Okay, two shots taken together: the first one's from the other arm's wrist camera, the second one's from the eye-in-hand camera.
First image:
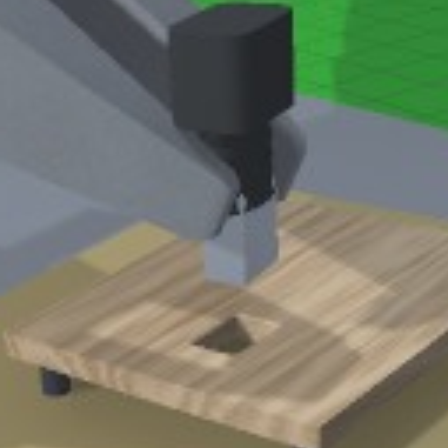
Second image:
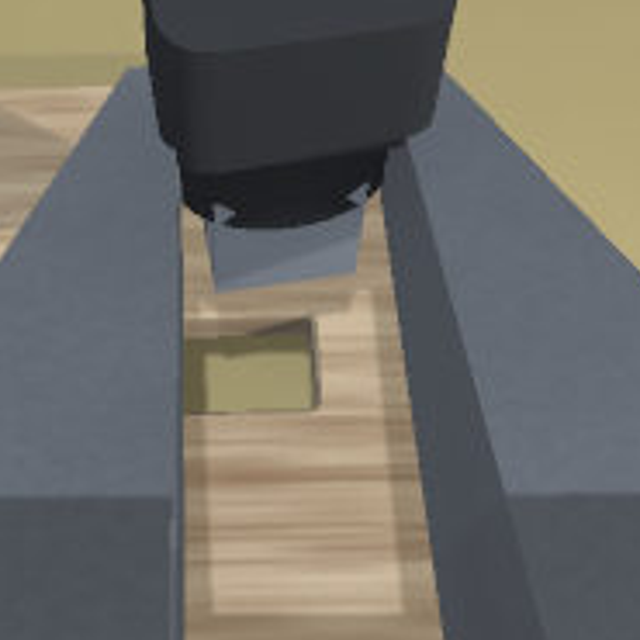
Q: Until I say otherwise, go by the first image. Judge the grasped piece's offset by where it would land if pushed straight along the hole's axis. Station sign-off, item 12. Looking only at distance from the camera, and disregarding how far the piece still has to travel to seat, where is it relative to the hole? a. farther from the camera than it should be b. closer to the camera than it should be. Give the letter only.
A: b

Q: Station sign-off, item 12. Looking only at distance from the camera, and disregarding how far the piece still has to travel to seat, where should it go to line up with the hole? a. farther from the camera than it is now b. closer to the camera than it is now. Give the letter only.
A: a

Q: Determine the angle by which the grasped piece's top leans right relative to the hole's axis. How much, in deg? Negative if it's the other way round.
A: 0

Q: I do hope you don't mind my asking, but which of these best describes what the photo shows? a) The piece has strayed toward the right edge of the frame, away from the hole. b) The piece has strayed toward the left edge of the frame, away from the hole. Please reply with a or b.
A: a

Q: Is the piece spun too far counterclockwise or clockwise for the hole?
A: Counterclockwise

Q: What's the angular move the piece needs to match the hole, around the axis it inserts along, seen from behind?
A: 8 degrees clockwise

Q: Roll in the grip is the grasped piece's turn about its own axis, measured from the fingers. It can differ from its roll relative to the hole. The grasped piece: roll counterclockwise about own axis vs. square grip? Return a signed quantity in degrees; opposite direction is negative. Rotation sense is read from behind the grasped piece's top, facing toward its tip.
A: 8

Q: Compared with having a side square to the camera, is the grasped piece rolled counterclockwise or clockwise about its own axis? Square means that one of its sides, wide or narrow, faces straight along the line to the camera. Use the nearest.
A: clockwise
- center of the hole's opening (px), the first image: x=235, y=333
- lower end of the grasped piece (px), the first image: x=242, y=270
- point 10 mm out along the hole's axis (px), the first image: x=232, y=276
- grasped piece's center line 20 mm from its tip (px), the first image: x=236, y=147
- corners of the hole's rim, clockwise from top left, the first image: x=190, y=342, x=236, y=314, x=279, y=325, x=233, y=355
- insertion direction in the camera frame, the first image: [0.10, 0.91, 0.39]
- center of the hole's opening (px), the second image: x=239, y=361
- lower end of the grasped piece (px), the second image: x=277, y=246
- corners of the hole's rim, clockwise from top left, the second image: x=164, y=316, x=311, y=313, x=317, y=407, x=165, y=410
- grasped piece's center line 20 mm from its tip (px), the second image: x=285, y=116
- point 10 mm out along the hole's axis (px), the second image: x=241, y=311
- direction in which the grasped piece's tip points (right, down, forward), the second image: [0.01, 0.55, 0.83]
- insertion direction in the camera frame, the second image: [0.01, 0.55, 0.83]
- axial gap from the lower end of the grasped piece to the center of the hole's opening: 13.0 mm
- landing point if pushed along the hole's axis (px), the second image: x=273, y=315
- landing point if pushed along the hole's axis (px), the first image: x=245, y=346
